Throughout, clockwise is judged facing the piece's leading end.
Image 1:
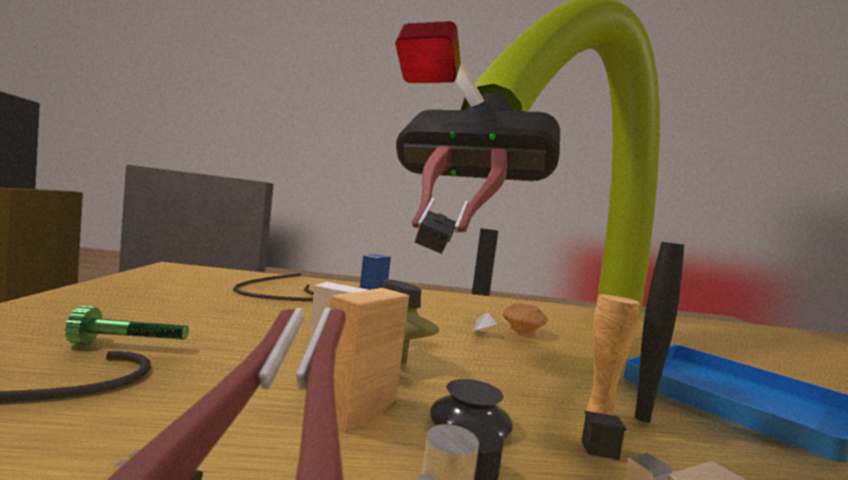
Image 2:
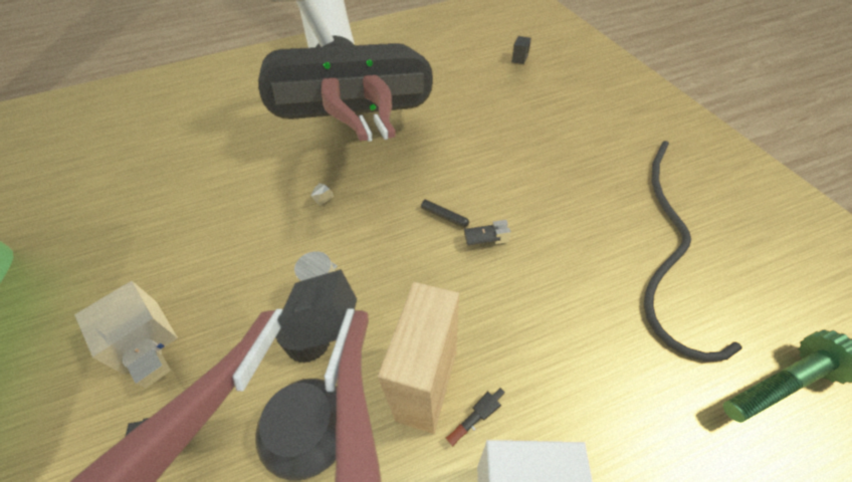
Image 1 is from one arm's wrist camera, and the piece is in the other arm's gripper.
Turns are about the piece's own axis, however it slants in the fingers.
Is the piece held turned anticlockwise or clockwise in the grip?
Clockwise
